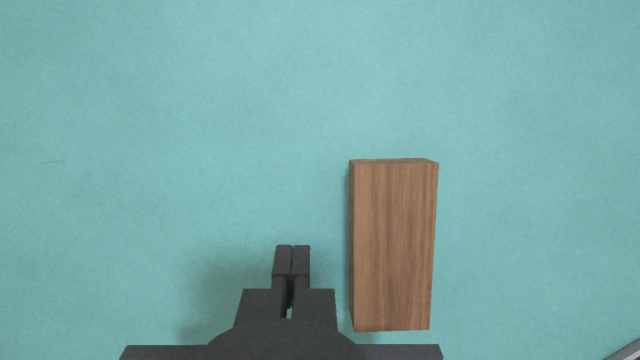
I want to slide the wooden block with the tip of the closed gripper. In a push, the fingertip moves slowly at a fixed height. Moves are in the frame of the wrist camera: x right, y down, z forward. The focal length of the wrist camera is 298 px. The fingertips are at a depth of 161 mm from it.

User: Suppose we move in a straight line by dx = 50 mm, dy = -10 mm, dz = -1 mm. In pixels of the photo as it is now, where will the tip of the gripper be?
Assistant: (386, 244)

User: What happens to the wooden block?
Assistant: It slides along with almost no turn.
